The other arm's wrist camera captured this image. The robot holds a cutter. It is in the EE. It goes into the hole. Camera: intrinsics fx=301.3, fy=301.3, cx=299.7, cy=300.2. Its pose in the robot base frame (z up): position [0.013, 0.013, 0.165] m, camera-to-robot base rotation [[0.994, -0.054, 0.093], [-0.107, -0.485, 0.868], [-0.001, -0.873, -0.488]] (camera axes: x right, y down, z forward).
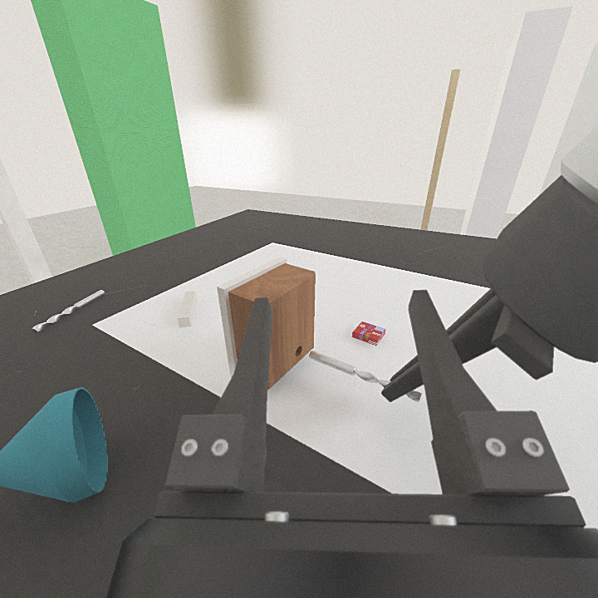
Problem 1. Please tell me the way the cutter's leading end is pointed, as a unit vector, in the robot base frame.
[-0.78, 0.62, 0.00]
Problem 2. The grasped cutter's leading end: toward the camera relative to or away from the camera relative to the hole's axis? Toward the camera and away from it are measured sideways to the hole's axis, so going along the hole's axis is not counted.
away
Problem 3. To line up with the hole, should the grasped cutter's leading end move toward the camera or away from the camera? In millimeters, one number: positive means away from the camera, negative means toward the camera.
-3
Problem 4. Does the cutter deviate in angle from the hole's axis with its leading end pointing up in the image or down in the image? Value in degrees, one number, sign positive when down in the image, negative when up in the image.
2
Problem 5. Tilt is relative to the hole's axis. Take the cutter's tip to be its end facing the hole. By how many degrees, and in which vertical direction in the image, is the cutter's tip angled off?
2° down
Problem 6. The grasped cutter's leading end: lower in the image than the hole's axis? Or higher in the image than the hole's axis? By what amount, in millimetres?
higher, 2 mm
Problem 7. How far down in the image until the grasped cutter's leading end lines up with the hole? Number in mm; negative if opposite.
2
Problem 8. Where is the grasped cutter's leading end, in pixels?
[310, 354]
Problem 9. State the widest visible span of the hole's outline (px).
12 px
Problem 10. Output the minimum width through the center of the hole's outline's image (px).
5 px
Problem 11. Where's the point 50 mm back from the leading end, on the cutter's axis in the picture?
[374, 379]
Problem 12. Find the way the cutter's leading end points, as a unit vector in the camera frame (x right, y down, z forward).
[-0.84, -0.26, 0.47]
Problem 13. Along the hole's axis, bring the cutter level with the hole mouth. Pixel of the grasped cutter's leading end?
[301, 350]
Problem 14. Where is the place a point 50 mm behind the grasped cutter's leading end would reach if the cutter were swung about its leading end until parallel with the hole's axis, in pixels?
[373, 382]
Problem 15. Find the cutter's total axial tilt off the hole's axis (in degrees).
3°
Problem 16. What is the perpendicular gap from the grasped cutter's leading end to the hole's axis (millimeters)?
4 mm
